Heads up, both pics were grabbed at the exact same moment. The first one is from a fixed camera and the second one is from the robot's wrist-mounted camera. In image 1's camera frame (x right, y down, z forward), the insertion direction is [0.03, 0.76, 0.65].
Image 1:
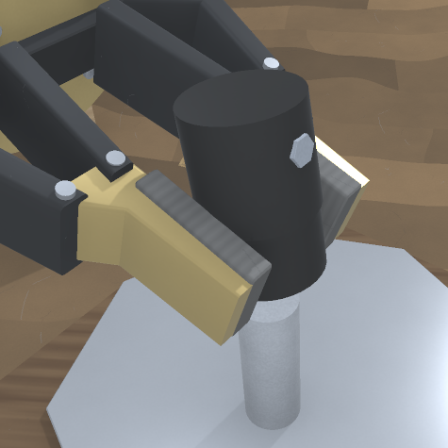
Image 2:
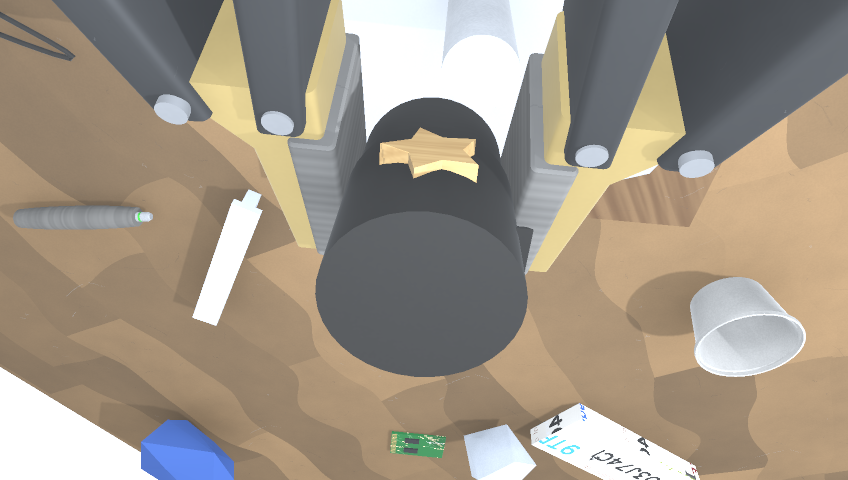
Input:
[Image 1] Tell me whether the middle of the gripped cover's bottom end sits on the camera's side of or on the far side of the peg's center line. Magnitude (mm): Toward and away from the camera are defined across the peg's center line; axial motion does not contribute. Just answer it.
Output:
camera's side, 14.3 mm

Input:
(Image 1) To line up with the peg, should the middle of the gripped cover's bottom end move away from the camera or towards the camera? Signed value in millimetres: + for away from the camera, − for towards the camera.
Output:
14.3

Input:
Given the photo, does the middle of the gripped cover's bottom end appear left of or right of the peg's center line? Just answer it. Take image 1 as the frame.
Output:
right

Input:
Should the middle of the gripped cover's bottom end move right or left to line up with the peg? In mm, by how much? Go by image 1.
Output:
left, 1.4 mm

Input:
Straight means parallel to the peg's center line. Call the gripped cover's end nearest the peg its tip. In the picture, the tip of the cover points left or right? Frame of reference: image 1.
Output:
right

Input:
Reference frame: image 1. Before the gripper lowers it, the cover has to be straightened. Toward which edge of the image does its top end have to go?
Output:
Right

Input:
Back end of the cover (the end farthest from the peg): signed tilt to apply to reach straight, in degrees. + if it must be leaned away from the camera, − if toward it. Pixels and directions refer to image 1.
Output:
-6°

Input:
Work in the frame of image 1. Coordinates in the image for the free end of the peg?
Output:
[267, 298]

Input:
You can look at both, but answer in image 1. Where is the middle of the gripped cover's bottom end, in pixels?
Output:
[270, 265]

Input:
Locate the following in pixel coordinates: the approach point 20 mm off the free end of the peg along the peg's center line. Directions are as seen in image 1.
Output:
[264, 250]

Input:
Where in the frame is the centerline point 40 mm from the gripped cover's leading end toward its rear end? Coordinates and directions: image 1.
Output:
[246, 131]

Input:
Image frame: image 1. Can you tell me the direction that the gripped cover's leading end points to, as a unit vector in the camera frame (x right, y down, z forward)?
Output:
[0.14, 0.81, 0.56]

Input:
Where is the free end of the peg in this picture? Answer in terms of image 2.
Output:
[480, 74]

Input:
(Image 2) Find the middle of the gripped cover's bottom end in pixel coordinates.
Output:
[432, 162]

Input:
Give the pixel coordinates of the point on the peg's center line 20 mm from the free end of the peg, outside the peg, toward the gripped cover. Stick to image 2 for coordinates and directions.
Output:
[481, 111]

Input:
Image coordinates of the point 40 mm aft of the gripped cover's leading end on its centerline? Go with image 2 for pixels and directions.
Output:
[423, 266]

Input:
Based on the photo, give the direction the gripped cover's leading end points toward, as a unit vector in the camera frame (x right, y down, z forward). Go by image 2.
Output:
[0.04, -0.53, 0.85]

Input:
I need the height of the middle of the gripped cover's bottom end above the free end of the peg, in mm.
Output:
27.2 mm

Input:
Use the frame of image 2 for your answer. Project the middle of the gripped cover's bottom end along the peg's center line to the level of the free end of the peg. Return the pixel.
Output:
[437, 106]

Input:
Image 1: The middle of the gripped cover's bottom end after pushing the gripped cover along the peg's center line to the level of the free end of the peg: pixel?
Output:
[273, 332]
